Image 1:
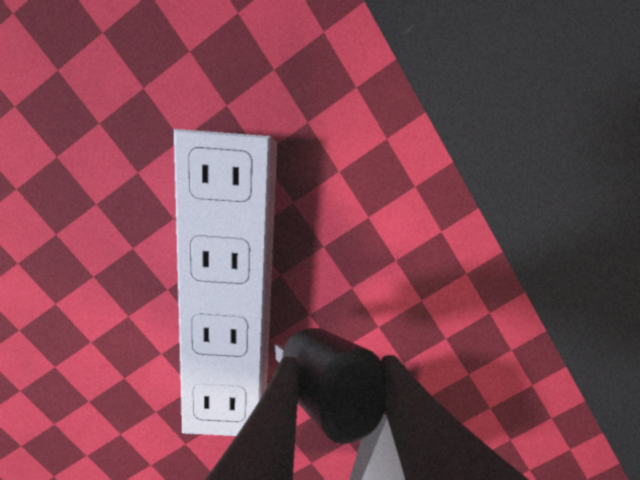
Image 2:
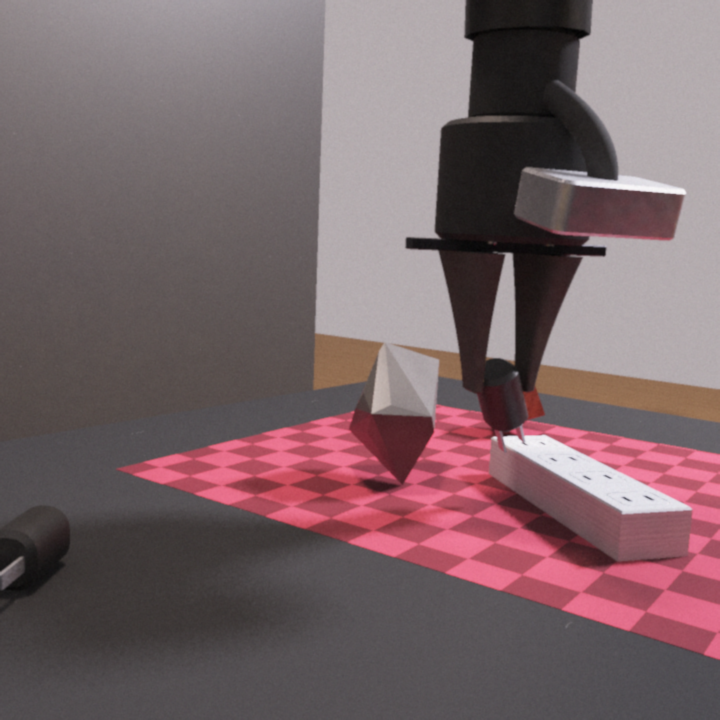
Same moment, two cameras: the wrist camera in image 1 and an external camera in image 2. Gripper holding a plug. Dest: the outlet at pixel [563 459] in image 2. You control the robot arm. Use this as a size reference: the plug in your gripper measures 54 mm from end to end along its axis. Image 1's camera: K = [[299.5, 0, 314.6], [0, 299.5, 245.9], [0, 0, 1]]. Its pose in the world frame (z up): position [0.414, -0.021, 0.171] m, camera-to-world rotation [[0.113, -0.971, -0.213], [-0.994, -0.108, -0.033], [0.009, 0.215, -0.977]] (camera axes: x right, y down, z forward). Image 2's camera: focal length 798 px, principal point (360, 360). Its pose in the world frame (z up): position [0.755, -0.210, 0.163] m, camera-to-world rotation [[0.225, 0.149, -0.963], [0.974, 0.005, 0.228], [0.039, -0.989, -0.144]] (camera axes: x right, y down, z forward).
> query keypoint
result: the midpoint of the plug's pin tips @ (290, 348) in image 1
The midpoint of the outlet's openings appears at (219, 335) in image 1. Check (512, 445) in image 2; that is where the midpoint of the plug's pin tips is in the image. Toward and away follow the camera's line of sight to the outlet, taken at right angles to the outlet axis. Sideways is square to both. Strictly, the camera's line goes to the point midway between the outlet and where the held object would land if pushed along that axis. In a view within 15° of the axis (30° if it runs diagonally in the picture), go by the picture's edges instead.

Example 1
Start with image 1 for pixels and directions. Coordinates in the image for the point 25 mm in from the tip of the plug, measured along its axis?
(315, 366)
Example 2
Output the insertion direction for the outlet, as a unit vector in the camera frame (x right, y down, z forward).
[-0.01, -0.22, 0.98]
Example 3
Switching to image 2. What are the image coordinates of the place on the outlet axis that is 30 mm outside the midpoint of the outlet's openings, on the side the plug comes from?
(566, 409)
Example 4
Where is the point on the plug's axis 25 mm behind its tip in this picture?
(504, 410)
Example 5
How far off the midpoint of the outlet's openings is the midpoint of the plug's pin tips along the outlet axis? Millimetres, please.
9.7 mm
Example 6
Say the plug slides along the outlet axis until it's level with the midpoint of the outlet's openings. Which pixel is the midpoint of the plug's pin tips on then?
(511, 461)
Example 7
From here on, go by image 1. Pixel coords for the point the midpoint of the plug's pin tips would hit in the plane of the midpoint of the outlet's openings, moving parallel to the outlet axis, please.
(292, 337)
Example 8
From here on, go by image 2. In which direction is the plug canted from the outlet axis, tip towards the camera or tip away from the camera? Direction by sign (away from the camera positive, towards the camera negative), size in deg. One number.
26
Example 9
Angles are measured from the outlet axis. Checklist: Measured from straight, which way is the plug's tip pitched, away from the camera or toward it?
The tip is pitched 26° away from the camera.
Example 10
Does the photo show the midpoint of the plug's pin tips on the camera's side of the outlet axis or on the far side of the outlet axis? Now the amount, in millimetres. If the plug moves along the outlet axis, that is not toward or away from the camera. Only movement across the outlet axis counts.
17.7 mm to the camera's side
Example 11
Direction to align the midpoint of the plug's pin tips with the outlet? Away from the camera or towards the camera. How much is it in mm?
17.7 mm away
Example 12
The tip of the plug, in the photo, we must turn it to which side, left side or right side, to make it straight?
left
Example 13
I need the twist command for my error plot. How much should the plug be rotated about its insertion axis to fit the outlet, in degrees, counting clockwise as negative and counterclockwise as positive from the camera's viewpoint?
-5°
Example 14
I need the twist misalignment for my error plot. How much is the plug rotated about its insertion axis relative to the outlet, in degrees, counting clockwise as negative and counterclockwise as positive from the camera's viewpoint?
5°
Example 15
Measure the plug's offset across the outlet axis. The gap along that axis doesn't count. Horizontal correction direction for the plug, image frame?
right
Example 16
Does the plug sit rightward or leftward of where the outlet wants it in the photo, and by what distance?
Leftward, 29.1 mm
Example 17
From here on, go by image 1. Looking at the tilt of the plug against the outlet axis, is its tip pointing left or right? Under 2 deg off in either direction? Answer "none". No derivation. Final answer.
left
